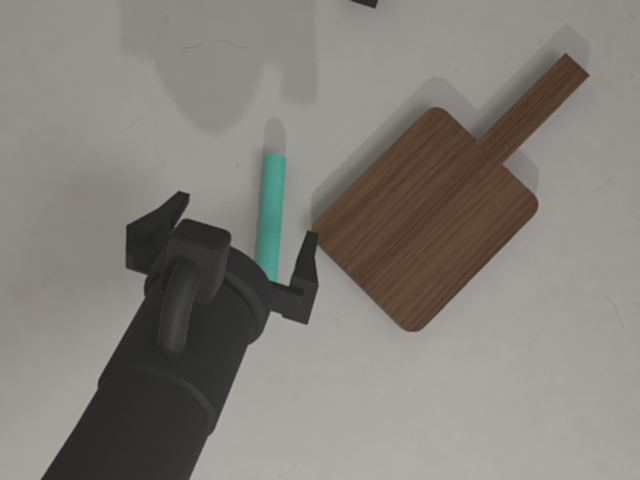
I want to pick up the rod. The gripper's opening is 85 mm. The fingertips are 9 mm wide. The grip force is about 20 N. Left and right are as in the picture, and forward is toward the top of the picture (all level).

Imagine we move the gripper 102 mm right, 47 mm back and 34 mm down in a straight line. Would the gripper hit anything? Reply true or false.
false
